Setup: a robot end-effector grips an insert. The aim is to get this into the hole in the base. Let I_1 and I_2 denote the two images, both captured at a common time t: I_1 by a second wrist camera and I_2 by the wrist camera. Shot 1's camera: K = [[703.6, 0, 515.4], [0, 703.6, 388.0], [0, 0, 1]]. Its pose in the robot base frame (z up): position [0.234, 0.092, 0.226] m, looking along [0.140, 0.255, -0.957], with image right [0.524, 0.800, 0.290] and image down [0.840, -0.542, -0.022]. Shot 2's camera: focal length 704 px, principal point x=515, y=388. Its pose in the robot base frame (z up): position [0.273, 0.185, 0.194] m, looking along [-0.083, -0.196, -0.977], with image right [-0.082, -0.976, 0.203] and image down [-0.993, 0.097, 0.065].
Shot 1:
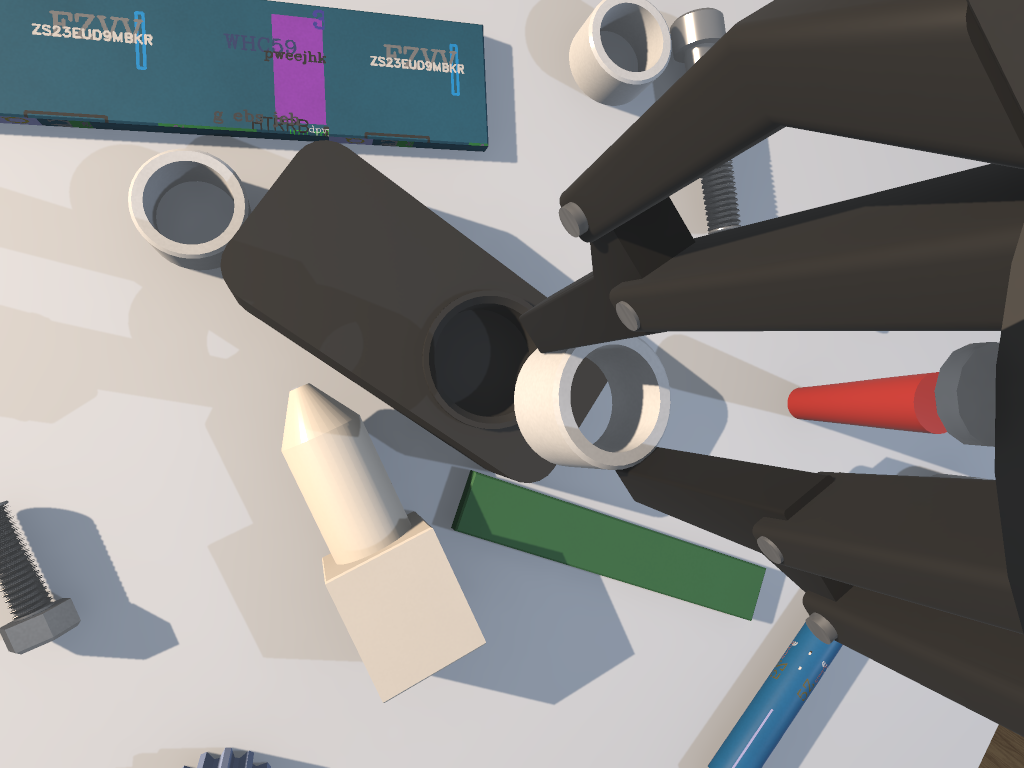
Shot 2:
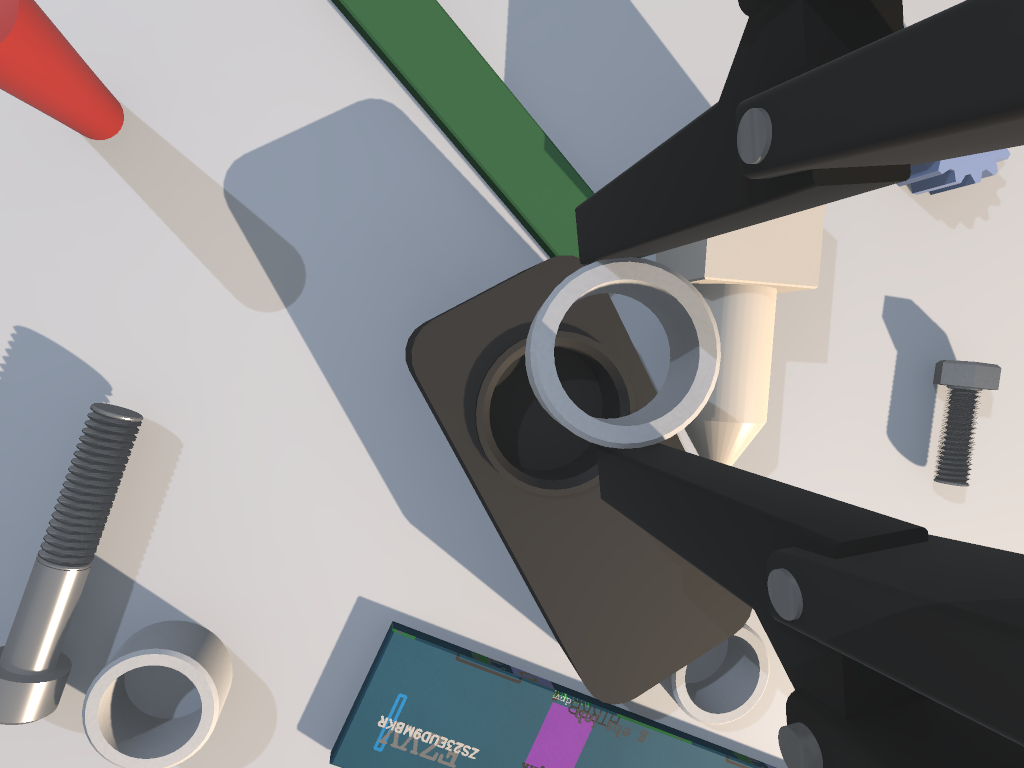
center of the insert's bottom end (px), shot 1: x=571, y=401
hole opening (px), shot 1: x=492, y=359
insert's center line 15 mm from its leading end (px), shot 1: x=608, y=398
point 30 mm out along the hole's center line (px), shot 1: x=524, y=352
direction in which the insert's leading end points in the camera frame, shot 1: [-0.45, 0.06, 0.89]
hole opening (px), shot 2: x=558, y=414
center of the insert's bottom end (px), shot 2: x=607, y=356
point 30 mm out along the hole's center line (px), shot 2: x=597, y=429
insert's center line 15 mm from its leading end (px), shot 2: x=623, y=353
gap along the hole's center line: 40.2 mm
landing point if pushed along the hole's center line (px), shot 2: x=552, y=352
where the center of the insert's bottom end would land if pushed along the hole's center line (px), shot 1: x=520, y=402

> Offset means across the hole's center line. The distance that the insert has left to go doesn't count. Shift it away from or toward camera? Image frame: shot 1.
Toward

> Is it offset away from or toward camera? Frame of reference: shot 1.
Away

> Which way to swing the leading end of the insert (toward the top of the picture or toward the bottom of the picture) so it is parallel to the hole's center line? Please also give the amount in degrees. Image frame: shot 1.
up, 1°

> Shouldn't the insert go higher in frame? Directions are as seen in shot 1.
Yes

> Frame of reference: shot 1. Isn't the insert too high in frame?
No

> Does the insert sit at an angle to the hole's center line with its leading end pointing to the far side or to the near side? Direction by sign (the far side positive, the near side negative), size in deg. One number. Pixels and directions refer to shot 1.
-10
